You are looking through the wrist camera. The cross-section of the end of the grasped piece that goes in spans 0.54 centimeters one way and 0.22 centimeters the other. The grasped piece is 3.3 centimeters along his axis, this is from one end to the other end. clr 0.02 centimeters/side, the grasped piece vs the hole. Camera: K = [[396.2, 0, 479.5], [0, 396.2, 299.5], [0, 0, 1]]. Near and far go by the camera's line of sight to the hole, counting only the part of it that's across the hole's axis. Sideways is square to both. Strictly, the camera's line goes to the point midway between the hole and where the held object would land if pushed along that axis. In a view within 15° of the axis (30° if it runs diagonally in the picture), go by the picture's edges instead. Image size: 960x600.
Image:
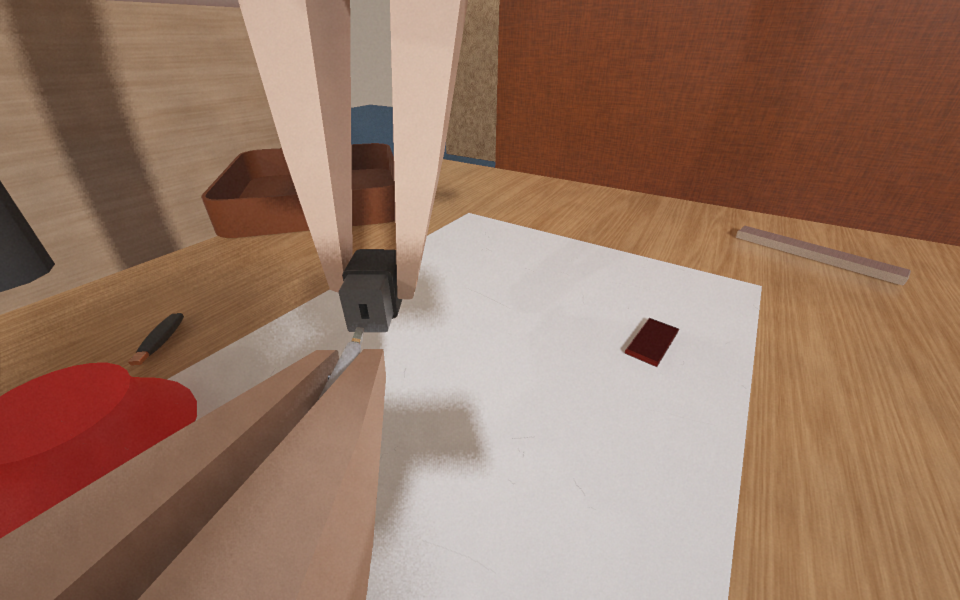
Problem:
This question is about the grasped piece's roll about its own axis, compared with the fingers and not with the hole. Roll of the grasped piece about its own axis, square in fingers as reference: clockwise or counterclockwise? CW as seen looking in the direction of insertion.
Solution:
Clockwise

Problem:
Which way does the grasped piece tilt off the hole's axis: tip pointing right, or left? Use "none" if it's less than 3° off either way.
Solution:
none

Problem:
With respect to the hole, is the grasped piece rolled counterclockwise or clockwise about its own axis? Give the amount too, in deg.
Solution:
Clockwise, 16°

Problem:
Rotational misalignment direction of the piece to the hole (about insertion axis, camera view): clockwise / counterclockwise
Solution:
clockwise

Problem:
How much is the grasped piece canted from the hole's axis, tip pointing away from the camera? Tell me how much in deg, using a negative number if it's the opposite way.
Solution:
1

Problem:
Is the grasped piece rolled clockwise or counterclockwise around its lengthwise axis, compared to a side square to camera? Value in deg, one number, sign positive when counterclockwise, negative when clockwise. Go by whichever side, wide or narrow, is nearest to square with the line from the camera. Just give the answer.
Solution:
8

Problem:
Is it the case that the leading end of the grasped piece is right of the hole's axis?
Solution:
Yes

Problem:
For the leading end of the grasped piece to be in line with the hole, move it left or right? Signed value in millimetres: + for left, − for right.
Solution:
1.3

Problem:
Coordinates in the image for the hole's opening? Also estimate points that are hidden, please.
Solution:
x=364, y=311

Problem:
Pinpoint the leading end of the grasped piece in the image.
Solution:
x=359, y=334

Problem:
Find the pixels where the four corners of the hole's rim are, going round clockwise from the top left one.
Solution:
x=358, y=304, x=366, y=304, x=369, y=319, x=361, y=319

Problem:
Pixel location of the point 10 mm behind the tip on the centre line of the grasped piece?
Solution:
x=351, y=357

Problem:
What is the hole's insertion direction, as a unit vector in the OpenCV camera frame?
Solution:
[0.01, -0.56, 0.83]

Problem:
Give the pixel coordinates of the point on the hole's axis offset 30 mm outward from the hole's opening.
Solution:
x=334, y=381

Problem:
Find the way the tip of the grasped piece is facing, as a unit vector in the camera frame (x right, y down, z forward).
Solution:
[-0.03, -0.56, 0.83]

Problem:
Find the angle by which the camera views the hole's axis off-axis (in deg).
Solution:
39°

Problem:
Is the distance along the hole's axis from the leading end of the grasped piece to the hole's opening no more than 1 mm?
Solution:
No

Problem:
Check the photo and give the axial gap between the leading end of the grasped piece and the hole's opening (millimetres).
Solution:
11.0 mm

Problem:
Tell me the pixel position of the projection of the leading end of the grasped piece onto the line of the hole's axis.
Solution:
x=354, y=333

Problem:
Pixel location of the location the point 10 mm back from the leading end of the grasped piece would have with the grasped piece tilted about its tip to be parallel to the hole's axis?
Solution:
x=350, y=357

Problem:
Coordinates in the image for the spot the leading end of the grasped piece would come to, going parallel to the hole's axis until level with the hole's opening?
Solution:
x=368, y=311

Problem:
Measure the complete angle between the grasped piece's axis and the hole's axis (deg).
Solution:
2°
